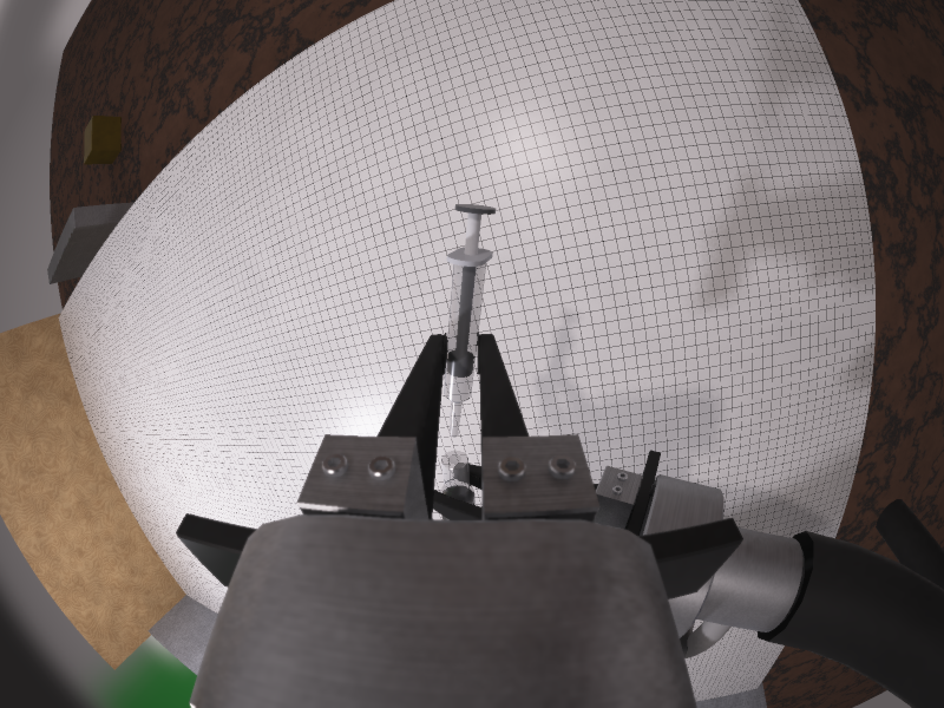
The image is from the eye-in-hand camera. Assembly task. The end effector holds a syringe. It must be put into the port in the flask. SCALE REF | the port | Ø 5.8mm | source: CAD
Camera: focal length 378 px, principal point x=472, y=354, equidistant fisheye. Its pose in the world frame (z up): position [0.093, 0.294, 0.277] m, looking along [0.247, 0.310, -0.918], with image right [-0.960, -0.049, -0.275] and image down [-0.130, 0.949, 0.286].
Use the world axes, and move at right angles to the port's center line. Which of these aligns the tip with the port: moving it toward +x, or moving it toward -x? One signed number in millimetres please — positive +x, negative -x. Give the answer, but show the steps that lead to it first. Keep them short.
Move to the right ≈ -0.1 mm, along [-0.94, -0.08, -0.34]
Move further from the camera ≈ 3.4 mm, along [0.35, -0.21, -0.91]
x: -0.1 × -0.94 + 3.4 × 0.35 = 1.3 mm
Answer: 1.3
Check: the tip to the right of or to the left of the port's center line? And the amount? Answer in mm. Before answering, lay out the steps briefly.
Tip at x=453, y=434, port at x=454, y=459
Gap along the axis ≈ 17.9 mm
Pushed straight in, it lands at x=455, y=464
Its miss has a component of 0.3 px to the right
Scale that way ≈ 2.3 px/mm
Offset = 0.3 / 2.3 = 0.1 mm
Answer: Right, 0.1 mm
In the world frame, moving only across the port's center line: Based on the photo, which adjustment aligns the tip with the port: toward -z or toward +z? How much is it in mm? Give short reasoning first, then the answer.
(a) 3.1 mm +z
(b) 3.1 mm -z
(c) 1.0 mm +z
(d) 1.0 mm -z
Move to the right ≈ -0.1 mm, along [-0.94, -0.08, -0.34]
Move further from the camera ≈ 3.4 mm, along [0.35, -0.21, -0.91]
z: -0.1 × -0.34 + 3.4 × -0.91 = -3.1 mm
Answer: b
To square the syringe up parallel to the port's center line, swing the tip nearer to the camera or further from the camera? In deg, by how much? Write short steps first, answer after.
If it were straight, the syringe would be seen about 47° from end-on
It's seen about 50° from end-on
Its rear end leans 50 - 47 = 3° further from the camera, so its tip points nearer to the camera
Answer: Further, 3°
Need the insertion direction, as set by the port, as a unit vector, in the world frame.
[0.00, 0.97, -0.22]
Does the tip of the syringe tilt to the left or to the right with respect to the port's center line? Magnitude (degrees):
Left, 6°
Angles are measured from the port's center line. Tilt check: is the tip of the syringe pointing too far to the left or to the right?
left
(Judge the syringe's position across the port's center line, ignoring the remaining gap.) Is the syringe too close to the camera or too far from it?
Too close
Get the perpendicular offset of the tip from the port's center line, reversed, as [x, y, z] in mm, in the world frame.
[1.3, -0.7, -3.1]
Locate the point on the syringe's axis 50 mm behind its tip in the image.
x=464, y=319
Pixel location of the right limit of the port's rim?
x=461, y=458
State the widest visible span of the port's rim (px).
13 px
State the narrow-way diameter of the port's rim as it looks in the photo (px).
9 px
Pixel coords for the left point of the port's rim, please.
x=448, y=459
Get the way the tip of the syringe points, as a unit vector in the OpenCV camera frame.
[-0.10, 0.88, 0.47]
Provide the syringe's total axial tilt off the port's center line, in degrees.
7°
